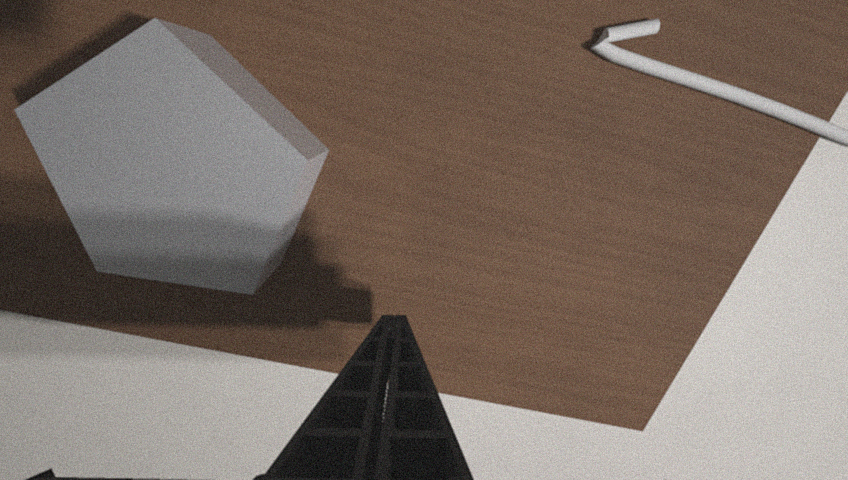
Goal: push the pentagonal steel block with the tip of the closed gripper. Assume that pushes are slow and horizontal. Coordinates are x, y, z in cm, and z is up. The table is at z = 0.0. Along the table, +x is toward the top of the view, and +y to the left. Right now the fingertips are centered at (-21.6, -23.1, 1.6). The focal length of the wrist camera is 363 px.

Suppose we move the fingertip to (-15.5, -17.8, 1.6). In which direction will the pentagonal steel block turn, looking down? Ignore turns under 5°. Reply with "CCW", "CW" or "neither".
CCW

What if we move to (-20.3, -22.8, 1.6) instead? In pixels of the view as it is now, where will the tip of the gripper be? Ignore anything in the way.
(387, 303)
